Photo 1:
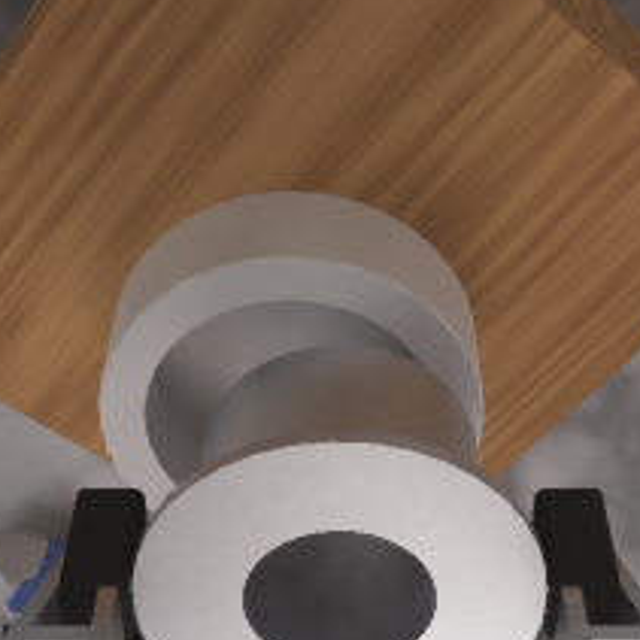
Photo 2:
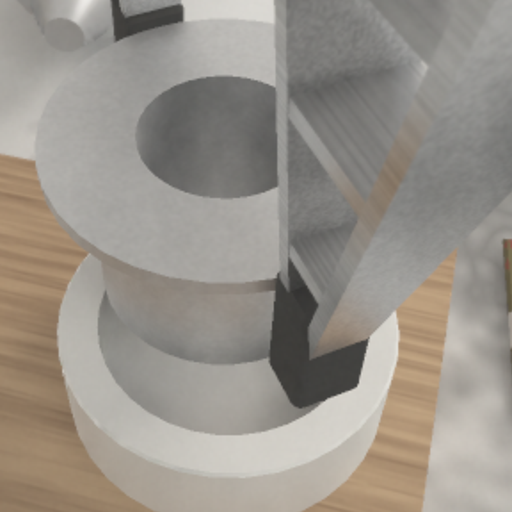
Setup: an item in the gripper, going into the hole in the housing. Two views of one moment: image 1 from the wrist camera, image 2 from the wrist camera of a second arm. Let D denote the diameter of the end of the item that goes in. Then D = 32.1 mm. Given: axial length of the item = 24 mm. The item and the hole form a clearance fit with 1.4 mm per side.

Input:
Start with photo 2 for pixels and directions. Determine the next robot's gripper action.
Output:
Move the item 5.9 mm toward the camera. Then guide it straight in.
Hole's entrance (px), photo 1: [291, 423]
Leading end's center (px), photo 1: [339, 457]
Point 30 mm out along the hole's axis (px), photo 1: [284, 604]
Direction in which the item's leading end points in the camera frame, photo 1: [0.00, -0.65, 0.76]
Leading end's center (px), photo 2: [221, 263]
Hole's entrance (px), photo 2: [227, 318]
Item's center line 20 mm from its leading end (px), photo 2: [223, 156]
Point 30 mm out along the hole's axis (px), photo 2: [231, 157]
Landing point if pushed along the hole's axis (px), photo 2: [221, 283]
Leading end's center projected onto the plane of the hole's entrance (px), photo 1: [339, 433]
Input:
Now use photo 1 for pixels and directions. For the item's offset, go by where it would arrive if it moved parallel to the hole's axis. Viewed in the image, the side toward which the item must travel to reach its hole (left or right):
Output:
Left
